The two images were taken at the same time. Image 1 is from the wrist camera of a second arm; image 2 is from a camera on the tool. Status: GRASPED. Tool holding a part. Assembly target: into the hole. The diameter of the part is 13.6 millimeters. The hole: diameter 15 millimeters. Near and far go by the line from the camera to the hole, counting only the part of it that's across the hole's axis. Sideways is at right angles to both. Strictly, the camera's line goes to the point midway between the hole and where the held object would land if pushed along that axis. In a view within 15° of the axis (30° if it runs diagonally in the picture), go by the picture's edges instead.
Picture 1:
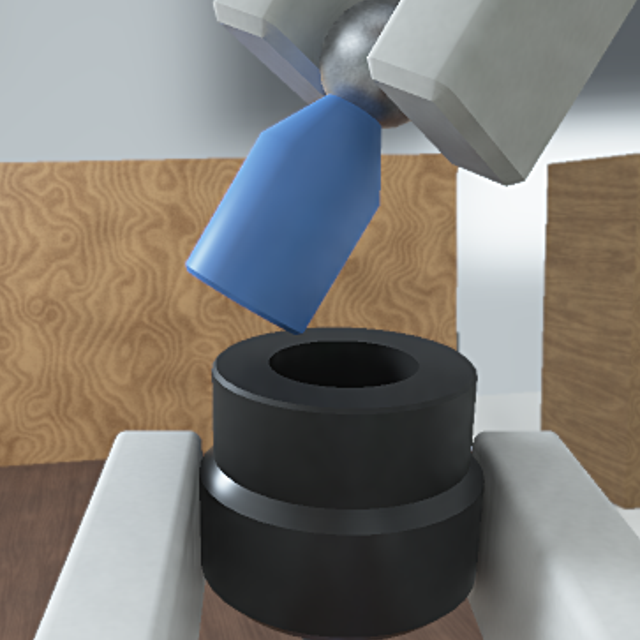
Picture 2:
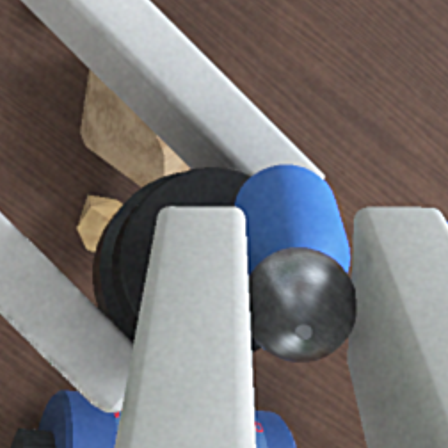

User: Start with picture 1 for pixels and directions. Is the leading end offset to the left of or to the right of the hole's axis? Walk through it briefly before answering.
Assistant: Leading end at (242, 302), hole at (343, 362)
Gap along the axis ≈ 5.7 mm
Pushed straight in, it lands at (242, 357)
Its miss has a component of 100.9 px left
Scale that way ≈ 9.9 px/mm
Offset = 100.9 / 9.9 = 10.2 mm
Answer: Left

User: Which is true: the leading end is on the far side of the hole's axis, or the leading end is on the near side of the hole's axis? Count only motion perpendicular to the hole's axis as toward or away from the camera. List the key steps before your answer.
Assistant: Picture 1: leading end at (242, 302), hole at (343, 362)
Picture 2: leading end at (284, 211), hole at (216, 261)
Let g be the gap along the axis, d the offset away from picture 1's camera, and s the offset to the right in picture 1
s ≈ -10.2 mm
In picture 1 it looks 5.7 mm out along the axis: 0.95 g + 0.31 d + 0.02 s = 5.7
In picture 2 it looks -2.8 mm across the axis (down is positive): 0.92 d + 0.39 s = -2.8
Solving: g = 5.8 mm, d = 1.3 mm
Answer: Far side

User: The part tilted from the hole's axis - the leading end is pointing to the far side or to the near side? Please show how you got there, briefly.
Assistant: If it were straight, the part would be seen about 75° from end-on
It's seen about 88° from end-on
Its tail end leans 88 - 75 = 13° to the far side, so its leading end points to the near side
Answer: Near side
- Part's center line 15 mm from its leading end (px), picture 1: (319, 170)
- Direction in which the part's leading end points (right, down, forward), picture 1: [-0.51, 0.85, 0.10]
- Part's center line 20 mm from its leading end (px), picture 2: (295, 276)
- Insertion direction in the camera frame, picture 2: [-0.20, 0.20, 0.96]
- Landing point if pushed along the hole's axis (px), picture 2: (272, 217)

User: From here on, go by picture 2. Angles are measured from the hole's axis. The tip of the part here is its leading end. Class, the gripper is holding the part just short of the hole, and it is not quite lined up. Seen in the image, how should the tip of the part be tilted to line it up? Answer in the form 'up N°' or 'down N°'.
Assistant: down 22°

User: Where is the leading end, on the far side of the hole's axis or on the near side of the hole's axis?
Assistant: Far side

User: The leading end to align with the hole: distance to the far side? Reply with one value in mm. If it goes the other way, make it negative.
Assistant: -10.0
